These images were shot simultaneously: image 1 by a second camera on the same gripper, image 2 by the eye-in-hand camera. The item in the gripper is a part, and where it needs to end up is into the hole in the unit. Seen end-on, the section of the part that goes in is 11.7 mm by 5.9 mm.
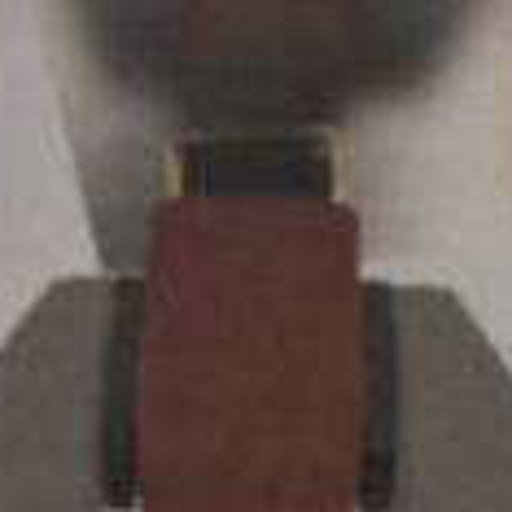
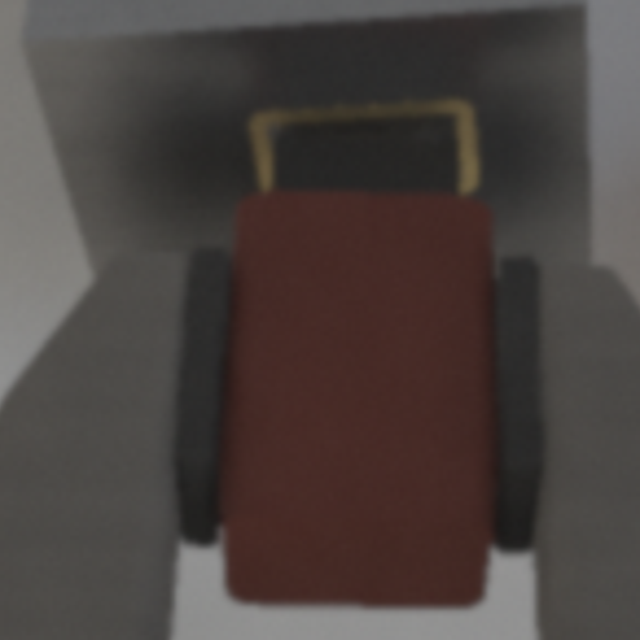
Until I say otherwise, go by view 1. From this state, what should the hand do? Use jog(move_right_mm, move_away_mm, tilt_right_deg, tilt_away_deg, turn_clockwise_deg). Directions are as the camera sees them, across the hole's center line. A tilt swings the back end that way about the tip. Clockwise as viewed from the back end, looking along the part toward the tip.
jog(0.0, 0.0, -1, 0, -7)

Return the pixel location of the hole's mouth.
[256, 168]

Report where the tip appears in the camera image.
[255, 181]

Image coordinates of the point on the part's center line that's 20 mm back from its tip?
[251, 380]

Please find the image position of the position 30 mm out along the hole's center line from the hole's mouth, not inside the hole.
[244, 479]

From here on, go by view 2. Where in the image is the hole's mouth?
[366, 153]

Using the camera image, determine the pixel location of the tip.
[365, 169]

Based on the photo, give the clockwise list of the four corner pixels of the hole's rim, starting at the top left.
[265, 123], [456, 111], [463, 181], [278, 193]

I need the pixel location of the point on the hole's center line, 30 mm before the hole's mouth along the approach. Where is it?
[362, 535]

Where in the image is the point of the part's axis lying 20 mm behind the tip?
[359, 415]

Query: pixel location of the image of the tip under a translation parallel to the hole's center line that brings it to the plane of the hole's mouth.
[366, 153]

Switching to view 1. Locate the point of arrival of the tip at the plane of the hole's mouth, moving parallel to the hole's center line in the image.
[256, 168]
